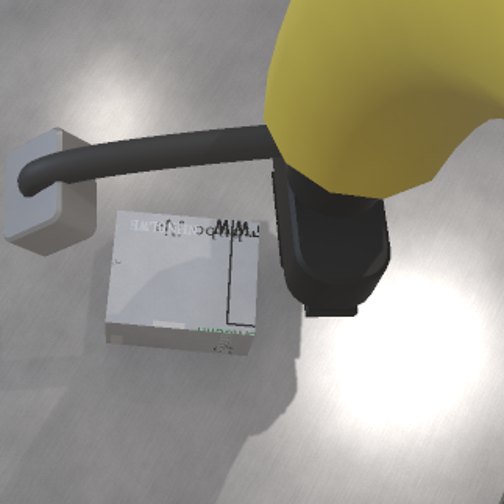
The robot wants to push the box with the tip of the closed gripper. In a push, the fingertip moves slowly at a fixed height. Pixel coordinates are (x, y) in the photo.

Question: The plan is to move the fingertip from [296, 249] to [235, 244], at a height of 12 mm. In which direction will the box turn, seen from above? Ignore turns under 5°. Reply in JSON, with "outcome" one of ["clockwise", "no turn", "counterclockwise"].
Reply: {"outcome": "counterclockwise"}
